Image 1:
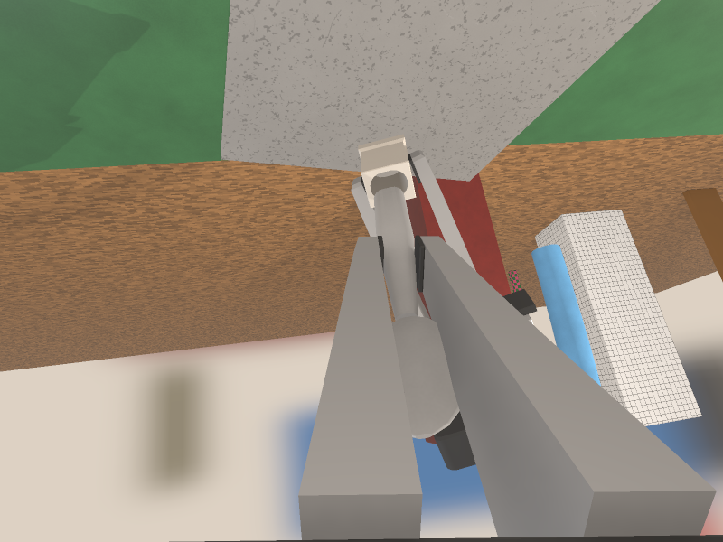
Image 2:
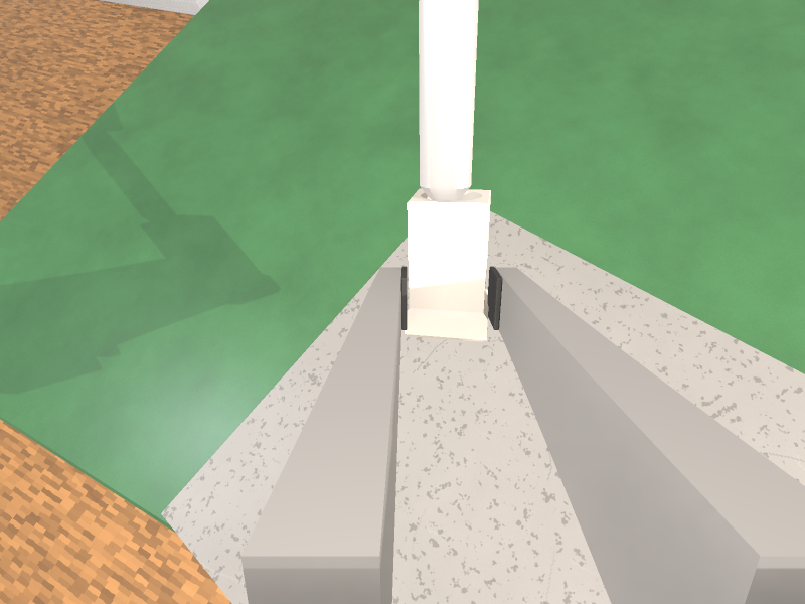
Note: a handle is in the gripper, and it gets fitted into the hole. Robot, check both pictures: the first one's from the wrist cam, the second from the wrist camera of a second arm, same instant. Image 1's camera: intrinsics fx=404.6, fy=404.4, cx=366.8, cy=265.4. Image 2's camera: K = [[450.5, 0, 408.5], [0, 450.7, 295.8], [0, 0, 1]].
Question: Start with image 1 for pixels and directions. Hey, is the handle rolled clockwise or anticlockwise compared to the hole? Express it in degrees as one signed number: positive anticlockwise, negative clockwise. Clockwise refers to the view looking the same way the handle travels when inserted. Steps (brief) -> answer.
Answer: Across its leading end, its midline runs from [379, 197] to [397, 193]
Matched to the hole, that would run from [379, 197] to [397, 193]
So it's rolled about 0°
Answer: 0
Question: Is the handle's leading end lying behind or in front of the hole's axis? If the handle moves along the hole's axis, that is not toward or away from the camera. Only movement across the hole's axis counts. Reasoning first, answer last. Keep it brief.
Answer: Image 1: leading end at [388, 195], hole at [389, 185]
Image 2: leading end at [444, 198], hole at [451, 195]
Let g be the gap along the axis, d the offset away from image 1's camera, and s the offset to the right in image 1
s ≈ -1.0 mm
In image 1 it looks 5.0 mm out along the axis: 0.36 g + 0.93 d + 0.01 s = 5.0
In image 2 it looks -0.9 mm out along the axis: 0.98 g - 0.2 d - 0.04 s = -0.9
Solving: g = 0.1 mm, d = 5.3 mm
Answer: behind
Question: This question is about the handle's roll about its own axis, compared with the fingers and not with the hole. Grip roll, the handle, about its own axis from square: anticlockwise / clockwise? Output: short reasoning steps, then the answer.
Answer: Across its leading end, its midline runs from [379, 197] to [397, 193]
Square in the fingers, that would run from [379, 195] to [397, 195]
So it's rolled about 14° anticlockwise
Answer: anticlockwise
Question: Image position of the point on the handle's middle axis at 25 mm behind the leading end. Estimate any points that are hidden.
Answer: [391, 215]
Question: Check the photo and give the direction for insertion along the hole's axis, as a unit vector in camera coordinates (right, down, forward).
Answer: [-0.01, -0.53, 0.85]
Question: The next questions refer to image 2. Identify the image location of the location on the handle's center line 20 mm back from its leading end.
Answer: [446, 129]
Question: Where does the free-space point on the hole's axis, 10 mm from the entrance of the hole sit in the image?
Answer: [451, 163]
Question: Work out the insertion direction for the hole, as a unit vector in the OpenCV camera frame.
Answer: [0.02, 0.91, 0.41]
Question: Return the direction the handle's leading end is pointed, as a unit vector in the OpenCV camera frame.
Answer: [0.02, 0.91, 0.41]
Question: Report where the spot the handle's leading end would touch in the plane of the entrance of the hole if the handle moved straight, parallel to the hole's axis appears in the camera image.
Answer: [444, 198]
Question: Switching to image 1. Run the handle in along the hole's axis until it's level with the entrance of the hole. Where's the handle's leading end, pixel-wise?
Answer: [388, 195]
